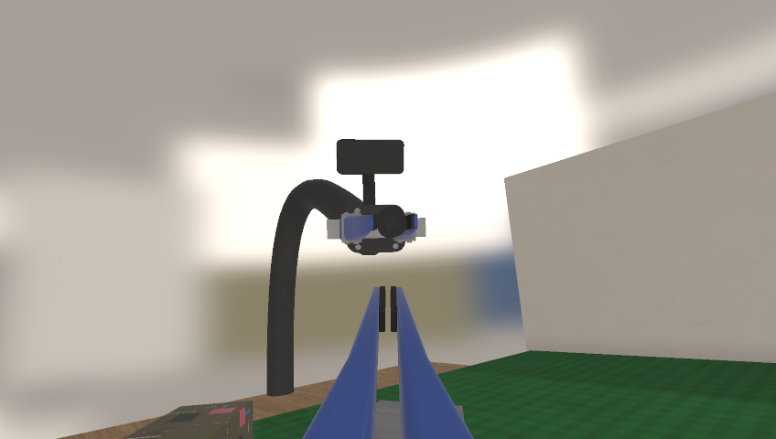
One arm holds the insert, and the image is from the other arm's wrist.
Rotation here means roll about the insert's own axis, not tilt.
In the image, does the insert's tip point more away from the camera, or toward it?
Toward

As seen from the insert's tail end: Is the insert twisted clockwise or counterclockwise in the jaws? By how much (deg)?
Clockwise, 18°

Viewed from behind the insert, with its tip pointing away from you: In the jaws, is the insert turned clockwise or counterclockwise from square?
Clockwise
